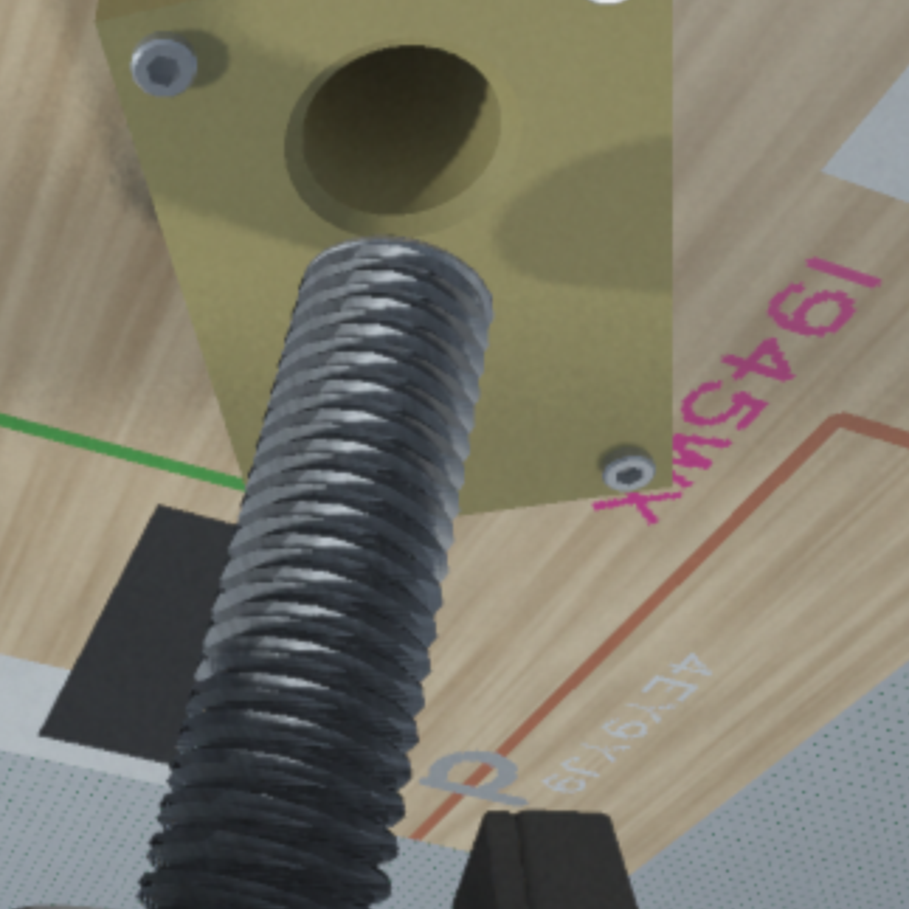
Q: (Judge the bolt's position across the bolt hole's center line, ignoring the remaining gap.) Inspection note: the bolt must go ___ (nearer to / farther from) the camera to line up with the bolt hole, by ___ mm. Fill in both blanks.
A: Nearer to, 9.1 mm
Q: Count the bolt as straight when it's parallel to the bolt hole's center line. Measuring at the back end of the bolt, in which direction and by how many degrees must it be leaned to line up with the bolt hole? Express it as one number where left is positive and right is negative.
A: -15°
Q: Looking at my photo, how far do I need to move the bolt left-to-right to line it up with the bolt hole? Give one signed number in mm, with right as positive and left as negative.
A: +2.4 mm
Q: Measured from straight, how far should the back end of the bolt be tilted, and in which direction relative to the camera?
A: 10°, toward the camera
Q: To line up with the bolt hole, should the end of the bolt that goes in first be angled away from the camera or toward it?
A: away
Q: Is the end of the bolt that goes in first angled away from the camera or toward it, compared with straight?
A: toward
